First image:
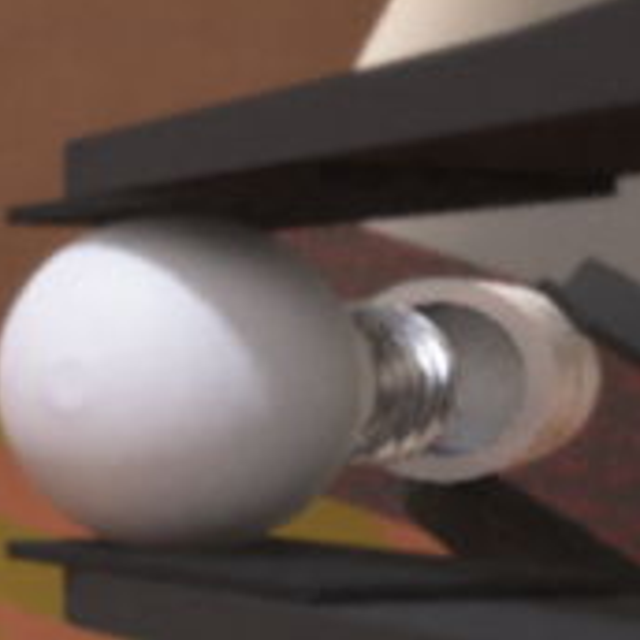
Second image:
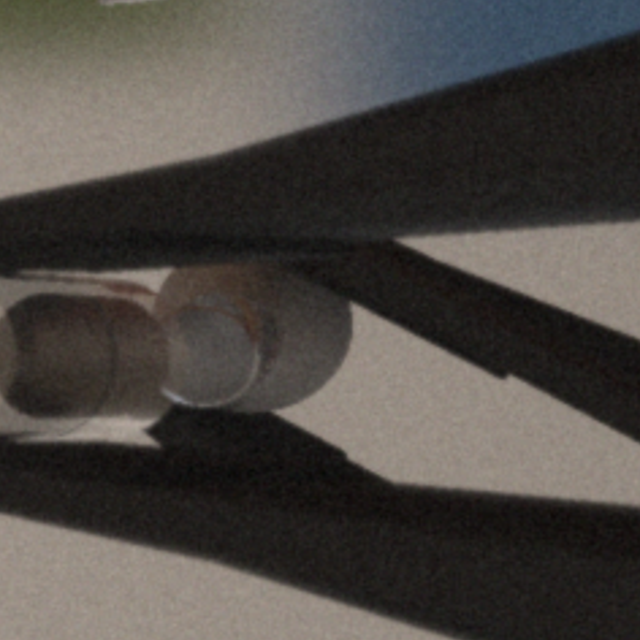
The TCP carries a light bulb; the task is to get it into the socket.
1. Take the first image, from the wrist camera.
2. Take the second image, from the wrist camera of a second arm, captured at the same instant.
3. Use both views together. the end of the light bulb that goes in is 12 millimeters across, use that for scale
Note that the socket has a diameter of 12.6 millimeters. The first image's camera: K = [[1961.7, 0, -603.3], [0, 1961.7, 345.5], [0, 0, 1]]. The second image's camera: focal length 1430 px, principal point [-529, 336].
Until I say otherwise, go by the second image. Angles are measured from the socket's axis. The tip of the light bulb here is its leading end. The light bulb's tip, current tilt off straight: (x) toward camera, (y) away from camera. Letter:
x
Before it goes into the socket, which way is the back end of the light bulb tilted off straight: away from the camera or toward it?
The back end is tilted 15° away from the camera.
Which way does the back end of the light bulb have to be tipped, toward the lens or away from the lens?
Toward the lens
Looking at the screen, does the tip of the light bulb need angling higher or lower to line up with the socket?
Higher
